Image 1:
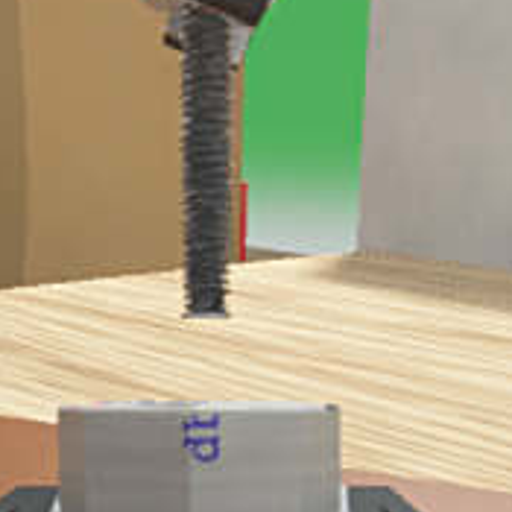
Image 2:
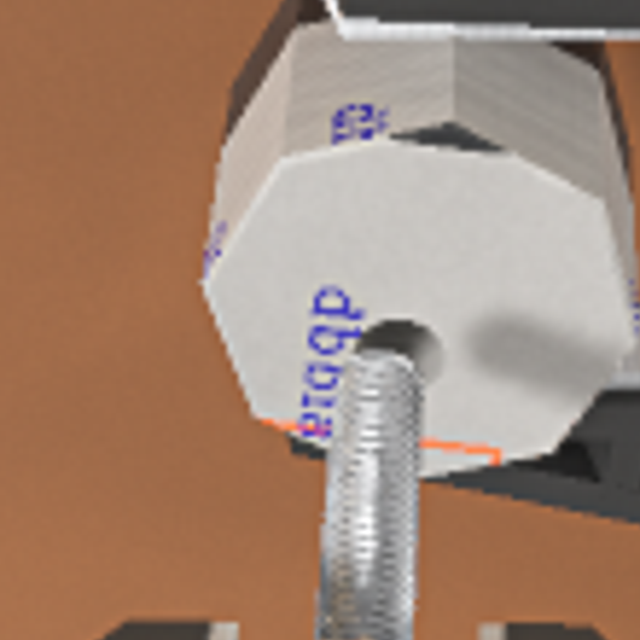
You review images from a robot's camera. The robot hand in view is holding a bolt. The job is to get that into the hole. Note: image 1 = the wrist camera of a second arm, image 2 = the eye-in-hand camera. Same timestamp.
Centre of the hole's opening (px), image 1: [165, 404]
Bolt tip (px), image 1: [206, 318]
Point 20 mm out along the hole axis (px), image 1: [163, 217]
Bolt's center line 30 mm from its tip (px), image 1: [207, 34]
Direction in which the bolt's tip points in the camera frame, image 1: [-0.01, 0.99, 0.13]
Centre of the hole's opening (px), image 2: [399, 357]
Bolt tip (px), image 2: [380, 384]
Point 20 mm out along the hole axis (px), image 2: [388, 540]
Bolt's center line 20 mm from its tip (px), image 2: [367, 579]
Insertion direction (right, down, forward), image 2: [-0.02, -0.71, 0.71]
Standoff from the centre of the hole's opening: 9 mm
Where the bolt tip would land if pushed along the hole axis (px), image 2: [385, 302]
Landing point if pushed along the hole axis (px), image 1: [206, 403]
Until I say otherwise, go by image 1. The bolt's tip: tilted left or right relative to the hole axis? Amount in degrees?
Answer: Left, 1 degree
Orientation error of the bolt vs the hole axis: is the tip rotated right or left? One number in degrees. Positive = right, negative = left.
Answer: -1
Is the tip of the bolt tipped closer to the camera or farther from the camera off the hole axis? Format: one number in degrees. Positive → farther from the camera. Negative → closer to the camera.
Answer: 0
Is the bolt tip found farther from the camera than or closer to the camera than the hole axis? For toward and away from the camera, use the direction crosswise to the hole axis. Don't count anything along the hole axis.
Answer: Farther
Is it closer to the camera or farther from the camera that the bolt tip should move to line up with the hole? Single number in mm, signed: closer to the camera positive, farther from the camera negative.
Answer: 1
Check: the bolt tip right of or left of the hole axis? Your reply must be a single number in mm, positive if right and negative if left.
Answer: 5
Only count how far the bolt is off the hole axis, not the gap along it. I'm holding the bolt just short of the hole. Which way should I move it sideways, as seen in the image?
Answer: Left.
